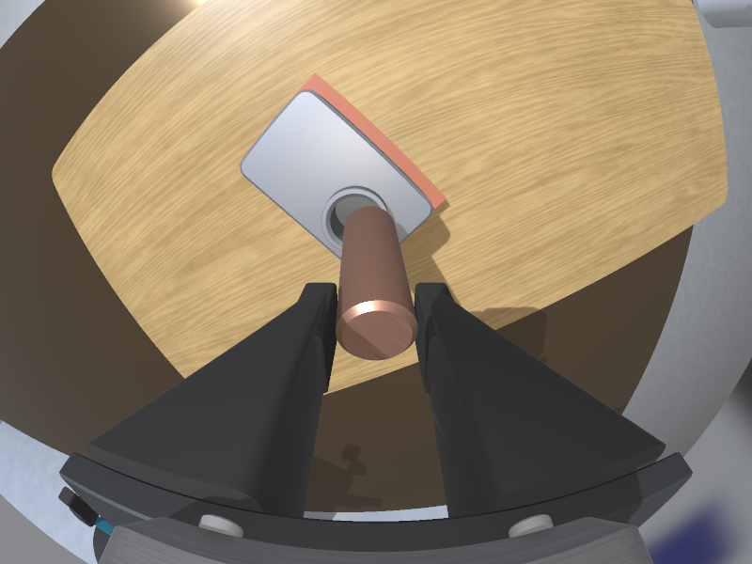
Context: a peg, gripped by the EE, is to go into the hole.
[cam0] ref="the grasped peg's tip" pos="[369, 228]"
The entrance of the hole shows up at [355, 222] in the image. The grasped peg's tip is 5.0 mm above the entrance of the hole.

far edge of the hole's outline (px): [352, 246]
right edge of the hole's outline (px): [380, 224]
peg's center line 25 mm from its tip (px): [371, 253]
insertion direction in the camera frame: [-0.01, -0.45, 0.89]
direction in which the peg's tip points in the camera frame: [-0.05, -0.57, 0.82]
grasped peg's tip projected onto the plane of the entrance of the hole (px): [369, 225]

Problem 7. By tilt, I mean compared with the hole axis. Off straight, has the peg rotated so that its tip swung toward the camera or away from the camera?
Toward the camera

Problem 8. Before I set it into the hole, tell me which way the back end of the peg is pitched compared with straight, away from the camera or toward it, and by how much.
Away from the camera by 8°

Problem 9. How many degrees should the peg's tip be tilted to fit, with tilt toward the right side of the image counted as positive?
3°

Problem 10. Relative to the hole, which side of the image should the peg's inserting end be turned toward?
Right
